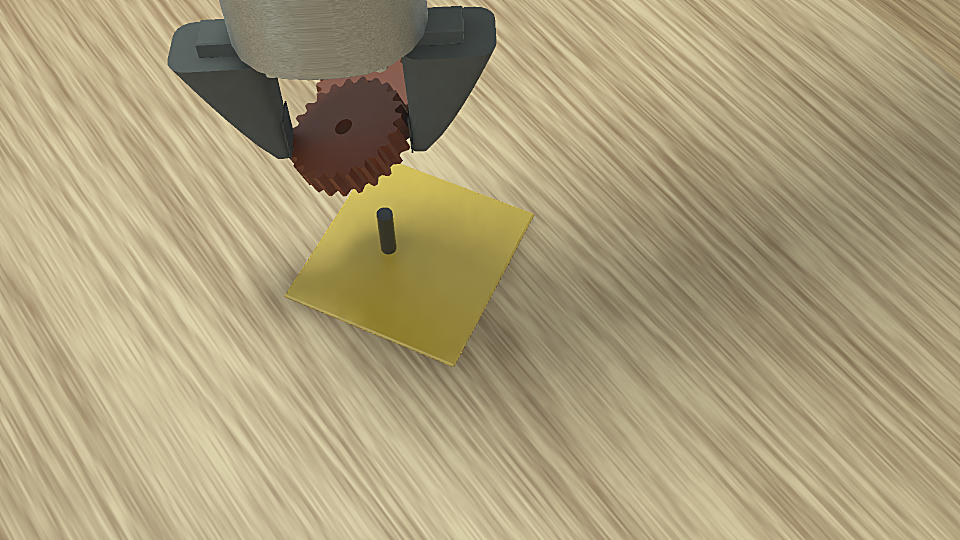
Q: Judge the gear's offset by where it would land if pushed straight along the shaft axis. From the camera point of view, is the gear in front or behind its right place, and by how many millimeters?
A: Behind, 5.4 mm
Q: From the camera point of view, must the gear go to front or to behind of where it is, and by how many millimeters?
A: To front, 5.4 mm
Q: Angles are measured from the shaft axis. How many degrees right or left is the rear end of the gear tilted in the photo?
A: 21° left.
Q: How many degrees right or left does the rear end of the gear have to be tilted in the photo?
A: 21° right.
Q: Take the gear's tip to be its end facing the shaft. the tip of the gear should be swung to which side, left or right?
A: left
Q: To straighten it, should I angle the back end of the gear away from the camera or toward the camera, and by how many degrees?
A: Toward the camera, 4 degrees
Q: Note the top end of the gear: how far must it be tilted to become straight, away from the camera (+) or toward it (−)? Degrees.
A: -4°
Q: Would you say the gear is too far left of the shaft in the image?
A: Yes
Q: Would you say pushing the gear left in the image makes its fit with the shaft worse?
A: Yes
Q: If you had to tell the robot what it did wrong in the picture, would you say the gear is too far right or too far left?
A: I'd say it's too far left.
